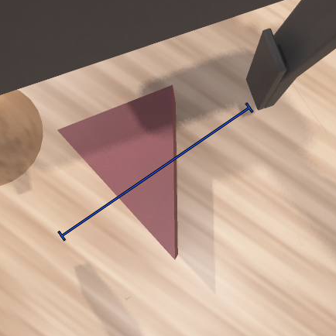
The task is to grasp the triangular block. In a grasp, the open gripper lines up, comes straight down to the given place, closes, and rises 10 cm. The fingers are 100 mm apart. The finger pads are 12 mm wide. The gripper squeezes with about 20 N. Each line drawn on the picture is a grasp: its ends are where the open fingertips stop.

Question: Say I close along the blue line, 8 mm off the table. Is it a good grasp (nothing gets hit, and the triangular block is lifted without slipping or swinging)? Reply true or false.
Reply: true
